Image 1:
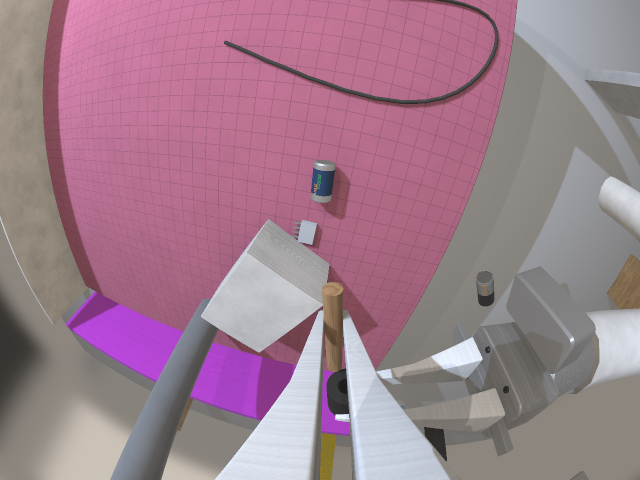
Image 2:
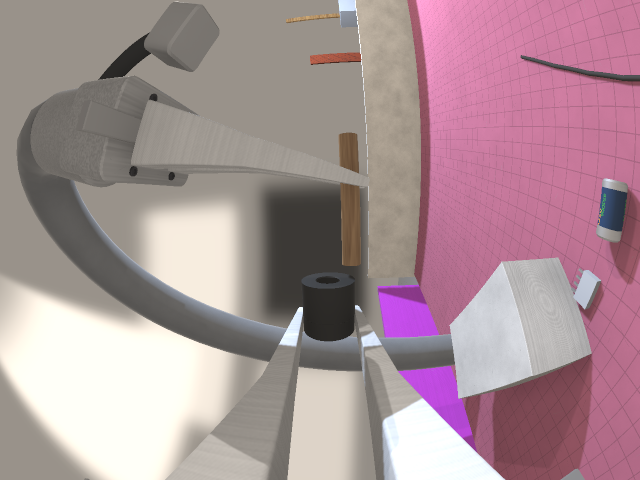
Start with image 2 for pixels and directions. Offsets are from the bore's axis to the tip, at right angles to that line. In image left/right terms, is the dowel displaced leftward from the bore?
No

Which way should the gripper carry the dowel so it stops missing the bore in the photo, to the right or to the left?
It should carry it to the left.

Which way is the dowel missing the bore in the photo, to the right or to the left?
It's missing it to the right.

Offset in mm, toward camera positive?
-7.4 mm
